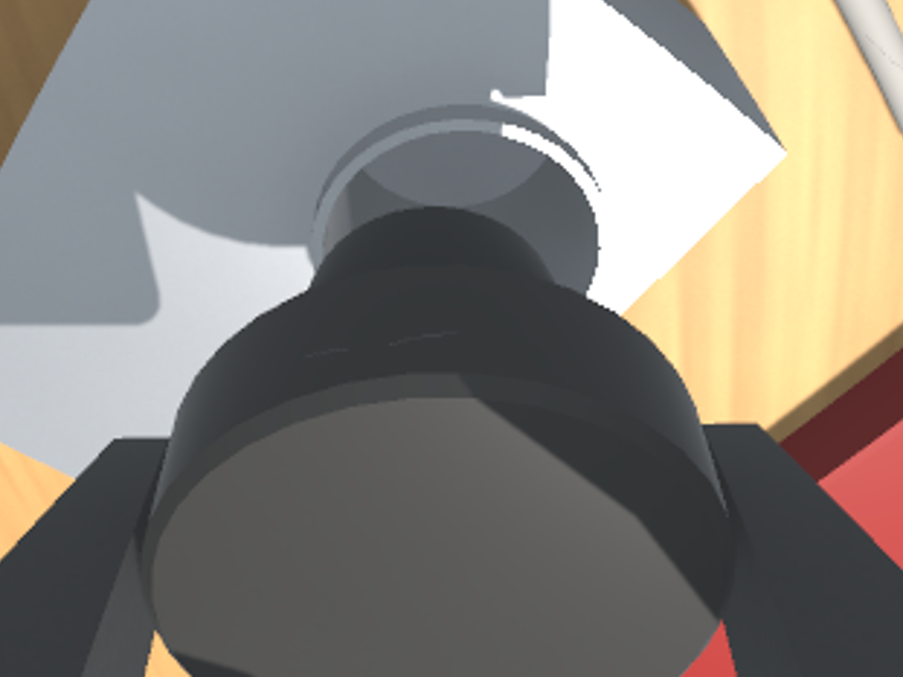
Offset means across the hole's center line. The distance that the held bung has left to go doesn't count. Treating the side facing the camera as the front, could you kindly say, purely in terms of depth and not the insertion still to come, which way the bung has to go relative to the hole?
Toward the back
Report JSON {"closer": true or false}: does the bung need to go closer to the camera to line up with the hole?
{"closer": false}
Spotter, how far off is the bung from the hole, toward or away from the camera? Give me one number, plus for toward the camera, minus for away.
+3.9 mm
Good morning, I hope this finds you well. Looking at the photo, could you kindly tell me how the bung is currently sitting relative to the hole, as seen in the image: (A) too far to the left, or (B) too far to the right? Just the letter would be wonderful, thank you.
A
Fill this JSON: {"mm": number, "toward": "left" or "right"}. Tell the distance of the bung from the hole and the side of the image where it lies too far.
{"mm": 3.4, "toward": "left"}
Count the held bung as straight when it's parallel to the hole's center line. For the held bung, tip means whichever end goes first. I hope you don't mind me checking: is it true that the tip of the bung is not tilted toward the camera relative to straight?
Yes
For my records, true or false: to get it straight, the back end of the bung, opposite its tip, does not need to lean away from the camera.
False
